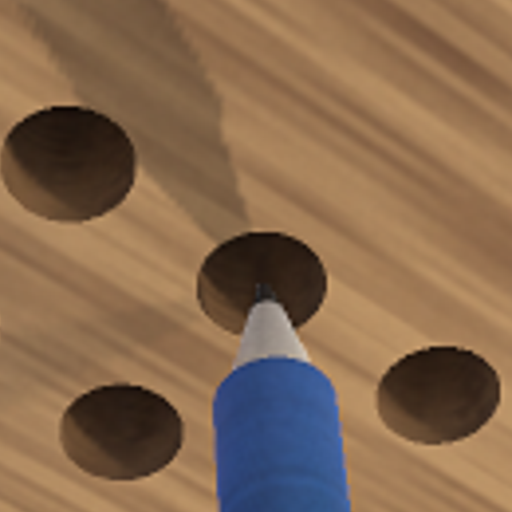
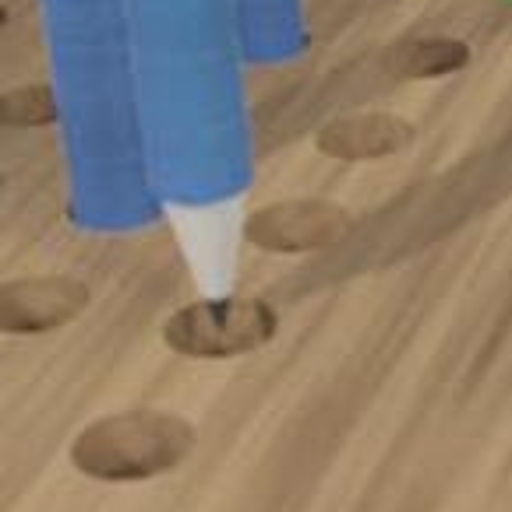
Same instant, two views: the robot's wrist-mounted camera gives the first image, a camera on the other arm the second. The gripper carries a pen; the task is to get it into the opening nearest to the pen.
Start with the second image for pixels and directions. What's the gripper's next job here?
It's lined up and straight, so push it straight in.
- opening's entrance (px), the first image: (261, 285)
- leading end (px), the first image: (264, 287)
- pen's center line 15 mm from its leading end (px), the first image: (274, 401)
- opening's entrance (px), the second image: (221, 326)
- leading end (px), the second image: (221, 326)
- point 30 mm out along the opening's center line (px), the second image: (184, 35)
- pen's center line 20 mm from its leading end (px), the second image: (196, 136)
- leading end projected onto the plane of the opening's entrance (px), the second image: (221, 328)
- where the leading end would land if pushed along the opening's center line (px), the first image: (264, 286)
